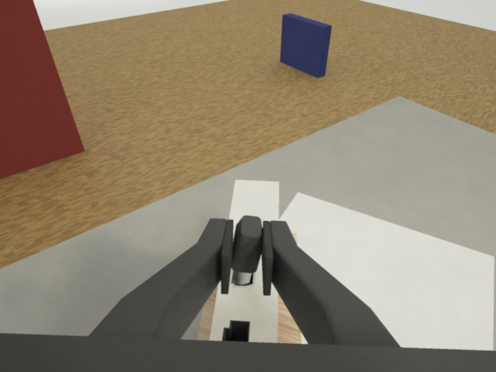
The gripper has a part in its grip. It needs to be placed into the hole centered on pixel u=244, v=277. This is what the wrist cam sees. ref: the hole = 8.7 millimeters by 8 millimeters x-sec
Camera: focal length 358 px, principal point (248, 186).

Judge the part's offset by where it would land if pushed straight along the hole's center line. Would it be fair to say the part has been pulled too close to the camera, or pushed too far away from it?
pulled

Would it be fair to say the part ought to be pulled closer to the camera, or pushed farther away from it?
pushed

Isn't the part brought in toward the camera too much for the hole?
Yes

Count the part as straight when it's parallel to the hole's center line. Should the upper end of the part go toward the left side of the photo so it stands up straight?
Yes

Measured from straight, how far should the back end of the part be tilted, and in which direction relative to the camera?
2.8°, away from the camera

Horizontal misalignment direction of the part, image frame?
left
